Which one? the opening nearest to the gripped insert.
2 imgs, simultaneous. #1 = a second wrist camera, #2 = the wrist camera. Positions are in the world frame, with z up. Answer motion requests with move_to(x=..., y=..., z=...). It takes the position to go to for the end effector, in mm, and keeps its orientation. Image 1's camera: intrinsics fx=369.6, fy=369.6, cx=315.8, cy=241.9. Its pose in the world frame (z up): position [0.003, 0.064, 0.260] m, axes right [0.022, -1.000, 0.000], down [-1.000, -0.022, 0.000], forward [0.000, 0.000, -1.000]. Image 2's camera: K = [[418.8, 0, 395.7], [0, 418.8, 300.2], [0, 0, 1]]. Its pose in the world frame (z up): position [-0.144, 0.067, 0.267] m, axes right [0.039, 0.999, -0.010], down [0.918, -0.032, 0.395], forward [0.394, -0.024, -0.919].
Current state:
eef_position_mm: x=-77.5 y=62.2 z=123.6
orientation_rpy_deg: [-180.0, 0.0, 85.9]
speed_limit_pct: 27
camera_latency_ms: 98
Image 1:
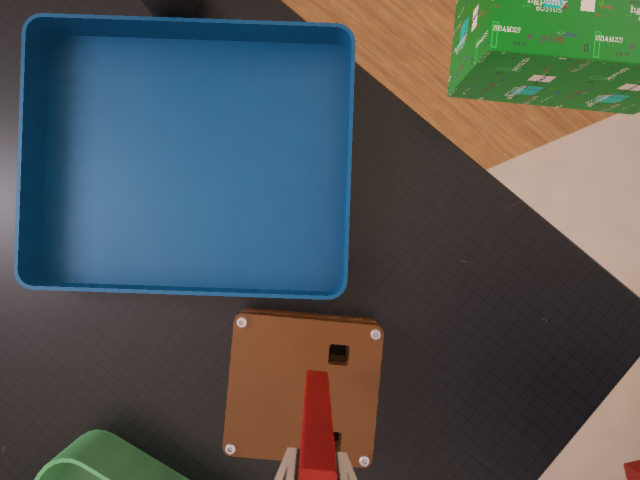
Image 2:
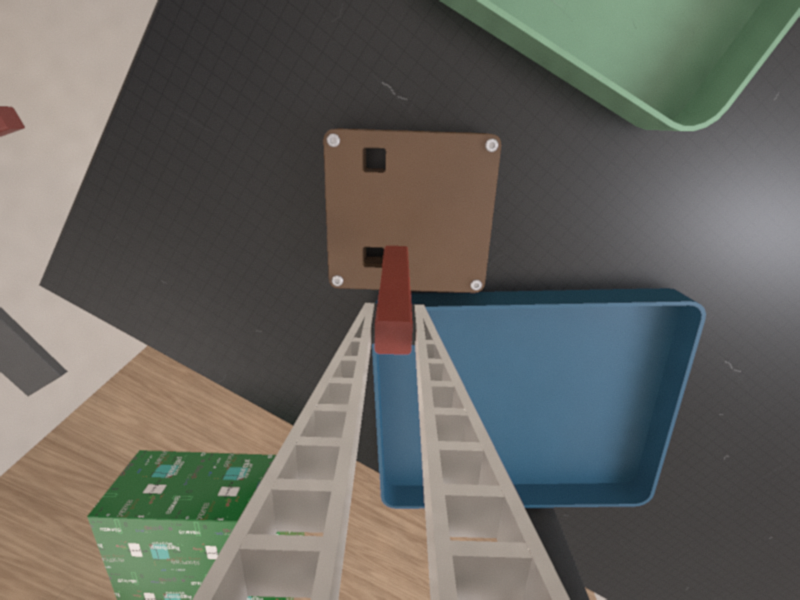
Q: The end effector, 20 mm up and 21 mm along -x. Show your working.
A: Now at x=-77.5 y=62.2 z=123.6
Move by x=-21.0 y=0.0 z=20.0
x: -77.5 - 21.0 = -98.5
y: 62.2 + 0.0 = 62.2
z: 123.6 + 20.0 = 143.6
Answer: move_to(x=-98.5, y=62.2, z=143.6)
